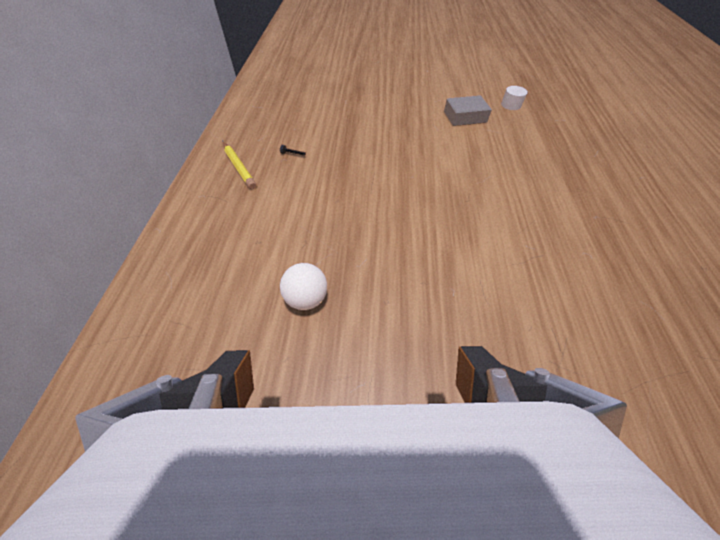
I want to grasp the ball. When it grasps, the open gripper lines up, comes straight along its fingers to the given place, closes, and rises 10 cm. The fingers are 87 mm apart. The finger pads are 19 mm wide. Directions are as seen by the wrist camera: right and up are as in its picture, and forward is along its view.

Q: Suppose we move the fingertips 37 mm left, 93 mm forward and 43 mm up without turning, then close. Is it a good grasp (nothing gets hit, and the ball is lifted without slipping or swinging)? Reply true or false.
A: true

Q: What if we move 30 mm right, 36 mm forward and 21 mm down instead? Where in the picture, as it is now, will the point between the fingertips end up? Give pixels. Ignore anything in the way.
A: (411, 386)

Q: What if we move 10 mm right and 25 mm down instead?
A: (379, 427)
